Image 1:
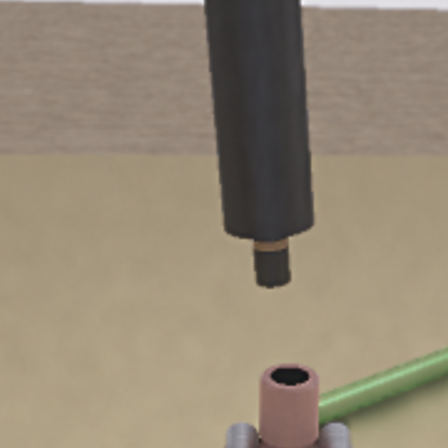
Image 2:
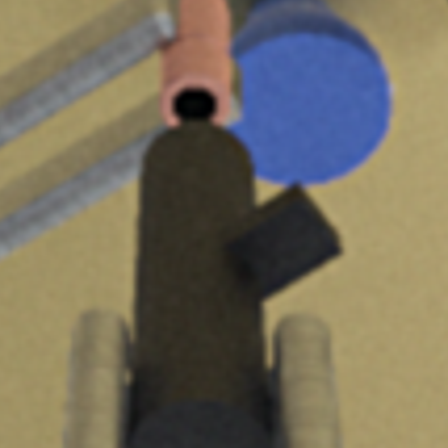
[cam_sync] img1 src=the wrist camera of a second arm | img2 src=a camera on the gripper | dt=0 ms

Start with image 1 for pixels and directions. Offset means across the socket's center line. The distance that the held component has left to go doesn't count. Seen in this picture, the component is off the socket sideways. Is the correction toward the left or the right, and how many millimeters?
Toward the right, 2.4 mm
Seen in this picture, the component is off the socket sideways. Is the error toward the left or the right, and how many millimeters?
Toward the left, 2.4 mm
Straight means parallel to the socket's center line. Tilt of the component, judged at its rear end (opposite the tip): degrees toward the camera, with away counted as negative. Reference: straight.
-3°
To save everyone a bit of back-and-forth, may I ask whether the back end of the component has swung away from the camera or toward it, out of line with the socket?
Away
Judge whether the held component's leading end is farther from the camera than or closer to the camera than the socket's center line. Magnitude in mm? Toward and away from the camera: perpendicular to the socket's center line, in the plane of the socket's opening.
Farther, 1.8 mm
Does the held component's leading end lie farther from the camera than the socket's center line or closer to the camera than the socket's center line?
Farther
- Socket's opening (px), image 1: (289, 375)
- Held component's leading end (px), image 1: (273, 282)
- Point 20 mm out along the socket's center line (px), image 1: (292, 235)
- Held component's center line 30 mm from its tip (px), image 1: (256, 51)
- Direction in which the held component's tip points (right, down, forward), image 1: [0.07, 0.94, 0.35]
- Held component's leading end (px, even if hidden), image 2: (197, 141)
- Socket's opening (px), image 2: (194, 105)
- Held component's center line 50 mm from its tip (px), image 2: (199, 396)
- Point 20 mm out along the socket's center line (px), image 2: (195, 202)
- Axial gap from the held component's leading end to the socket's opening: 12.8 mm
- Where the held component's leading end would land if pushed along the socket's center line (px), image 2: (196, 82)
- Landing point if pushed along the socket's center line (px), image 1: (272, 369)
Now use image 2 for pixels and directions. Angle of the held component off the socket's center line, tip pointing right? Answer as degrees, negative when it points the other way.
0
